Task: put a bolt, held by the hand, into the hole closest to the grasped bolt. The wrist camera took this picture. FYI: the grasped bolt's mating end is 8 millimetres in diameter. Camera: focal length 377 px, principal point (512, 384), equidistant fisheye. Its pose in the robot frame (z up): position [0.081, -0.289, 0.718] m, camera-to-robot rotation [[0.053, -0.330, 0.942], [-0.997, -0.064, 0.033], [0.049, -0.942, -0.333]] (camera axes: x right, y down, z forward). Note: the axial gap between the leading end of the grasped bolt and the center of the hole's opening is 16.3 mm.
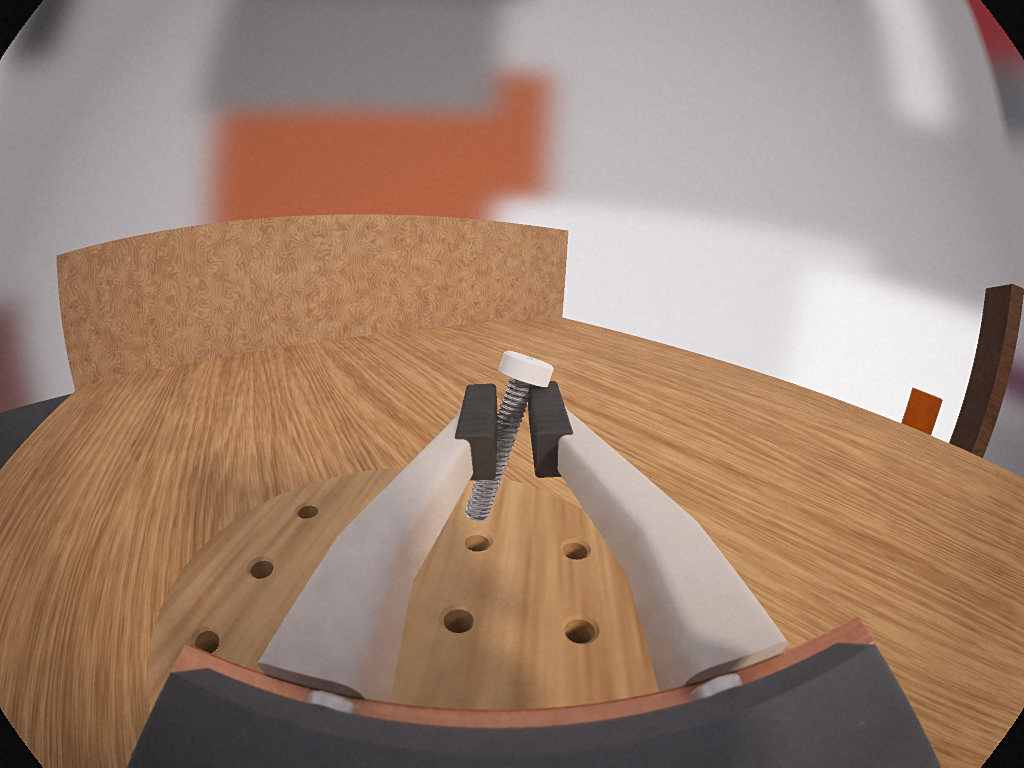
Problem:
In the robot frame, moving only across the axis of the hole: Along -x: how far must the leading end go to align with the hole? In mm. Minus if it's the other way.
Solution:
-5.2
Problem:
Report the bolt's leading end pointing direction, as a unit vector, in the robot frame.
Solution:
[-0.19, 0.26, -0.95]
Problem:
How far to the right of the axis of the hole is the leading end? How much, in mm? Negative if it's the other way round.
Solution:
-0.4
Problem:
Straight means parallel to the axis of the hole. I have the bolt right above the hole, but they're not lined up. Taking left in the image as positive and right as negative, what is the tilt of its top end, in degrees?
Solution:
-16°
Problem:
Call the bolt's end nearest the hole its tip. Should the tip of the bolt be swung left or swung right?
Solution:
It should be swung right.
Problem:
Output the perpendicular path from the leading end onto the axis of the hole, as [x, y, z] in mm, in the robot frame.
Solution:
[5.2, 0.3, 0.0]
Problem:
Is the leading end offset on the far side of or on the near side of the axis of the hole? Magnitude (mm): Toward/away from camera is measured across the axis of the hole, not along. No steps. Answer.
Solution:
near side, 5.2 mm
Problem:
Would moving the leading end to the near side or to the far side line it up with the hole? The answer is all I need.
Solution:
far side
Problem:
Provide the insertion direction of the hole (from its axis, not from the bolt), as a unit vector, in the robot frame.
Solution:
[0.00, 0.00, -1.00]
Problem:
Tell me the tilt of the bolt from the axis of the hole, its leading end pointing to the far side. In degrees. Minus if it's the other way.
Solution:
-9
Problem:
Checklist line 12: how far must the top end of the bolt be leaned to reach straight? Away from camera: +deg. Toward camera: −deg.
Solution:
-9°
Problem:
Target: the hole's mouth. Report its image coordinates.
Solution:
(477, 540)
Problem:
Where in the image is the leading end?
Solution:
(475, 515)
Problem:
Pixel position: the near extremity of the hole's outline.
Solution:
(477, 549)
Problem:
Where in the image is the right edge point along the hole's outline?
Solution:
(489, 540)
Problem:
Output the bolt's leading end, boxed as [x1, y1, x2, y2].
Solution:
[464, 509, 487, 522]
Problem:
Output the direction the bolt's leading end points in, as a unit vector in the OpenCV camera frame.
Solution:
[-0.31, 0.94, 0.14]
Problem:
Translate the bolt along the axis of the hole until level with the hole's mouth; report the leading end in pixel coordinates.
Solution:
(476, 550)
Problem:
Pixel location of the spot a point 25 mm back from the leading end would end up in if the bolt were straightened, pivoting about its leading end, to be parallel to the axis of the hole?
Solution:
(476, 449)
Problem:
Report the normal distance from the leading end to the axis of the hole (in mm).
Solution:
5.2 mm
